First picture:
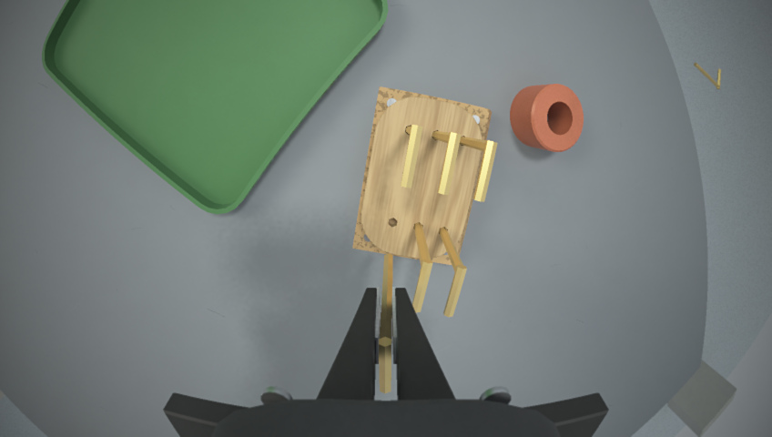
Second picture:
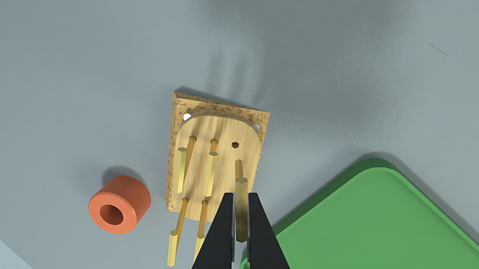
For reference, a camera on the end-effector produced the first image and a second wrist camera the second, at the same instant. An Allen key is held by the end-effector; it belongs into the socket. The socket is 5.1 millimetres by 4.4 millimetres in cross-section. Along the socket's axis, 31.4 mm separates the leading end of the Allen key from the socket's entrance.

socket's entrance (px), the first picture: (392, 222)
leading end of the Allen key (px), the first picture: (388, 257)
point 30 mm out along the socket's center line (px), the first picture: (392, 242)
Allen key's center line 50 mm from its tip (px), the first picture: (385, 337)
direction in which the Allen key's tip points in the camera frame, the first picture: [0.02, -0.37, 0.93]
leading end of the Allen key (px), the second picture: (238, 162)
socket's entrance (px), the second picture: (235, 145)
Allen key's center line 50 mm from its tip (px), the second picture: (241, 225)
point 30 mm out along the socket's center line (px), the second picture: (235, 171)
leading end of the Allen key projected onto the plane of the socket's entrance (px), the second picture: (237, 136)
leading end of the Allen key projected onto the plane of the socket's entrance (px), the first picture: (389, 233)
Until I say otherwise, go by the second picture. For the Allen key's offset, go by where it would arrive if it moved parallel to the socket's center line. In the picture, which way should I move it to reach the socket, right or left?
left
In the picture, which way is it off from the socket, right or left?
right
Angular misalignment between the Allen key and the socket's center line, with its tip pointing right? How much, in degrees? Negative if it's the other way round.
0
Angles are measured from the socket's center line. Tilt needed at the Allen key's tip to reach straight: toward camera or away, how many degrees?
Toward, 6°
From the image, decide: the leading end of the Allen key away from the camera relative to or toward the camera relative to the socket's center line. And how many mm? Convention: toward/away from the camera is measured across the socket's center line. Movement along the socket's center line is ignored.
toward, 5.9 mm
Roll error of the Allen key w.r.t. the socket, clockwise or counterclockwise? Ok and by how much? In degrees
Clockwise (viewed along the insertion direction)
Hard to tell from this view: probably between 2 degrees clockwise and 28 degrees counterclockwise. A closer look or another angle would help.
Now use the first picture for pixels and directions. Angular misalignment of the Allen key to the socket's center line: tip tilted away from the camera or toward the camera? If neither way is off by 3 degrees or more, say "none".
toward
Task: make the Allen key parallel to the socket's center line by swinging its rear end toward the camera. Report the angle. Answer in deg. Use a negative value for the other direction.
6
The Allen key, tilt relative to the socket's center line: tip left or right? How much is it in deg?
0 degrees
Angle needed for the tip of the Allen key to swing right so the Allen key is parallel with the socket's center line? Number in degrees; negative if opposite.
0
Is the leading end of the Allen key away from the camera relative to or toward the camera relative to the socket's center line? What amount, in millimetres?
away, 6.0 mm
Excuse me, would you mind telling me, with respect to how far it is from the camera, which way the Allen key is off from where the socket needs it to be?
Too far from the camera
